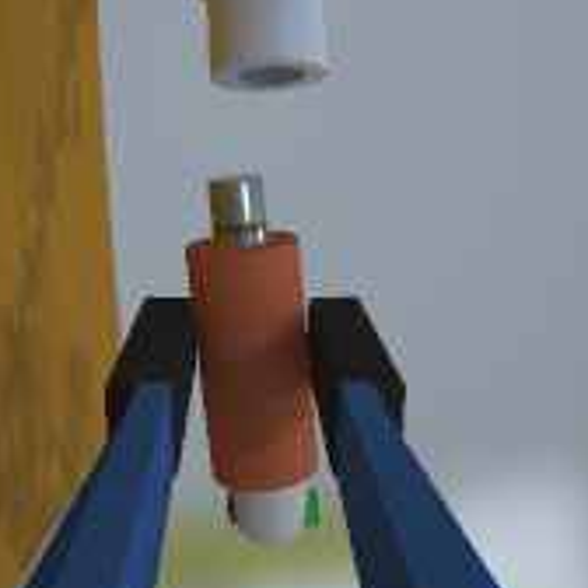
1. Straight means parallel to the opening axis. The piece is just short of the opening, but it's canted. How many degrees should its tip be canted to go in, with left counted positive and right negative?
-3°

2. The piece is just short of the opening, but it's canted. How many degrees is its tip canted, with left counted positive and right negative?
+3°

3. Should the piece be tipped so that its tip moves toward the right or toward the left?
Its tip should move toward the right.

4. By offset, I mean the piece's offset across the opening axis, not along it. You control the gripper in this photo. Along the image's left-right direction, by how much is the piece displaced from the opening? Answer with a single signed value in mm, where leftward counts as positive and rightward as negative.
+6.0 mm

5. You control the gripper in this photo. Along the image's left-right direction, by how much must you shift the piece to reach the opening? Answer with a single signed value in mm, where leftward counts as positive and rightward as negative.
-6.0 mm

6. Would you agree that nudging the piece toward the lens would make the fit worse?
No

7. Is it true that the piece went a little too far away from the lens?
Yes

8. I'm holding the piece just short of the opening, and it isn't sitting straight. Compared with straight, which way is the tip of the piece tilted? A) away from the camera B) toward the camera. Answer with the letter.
B
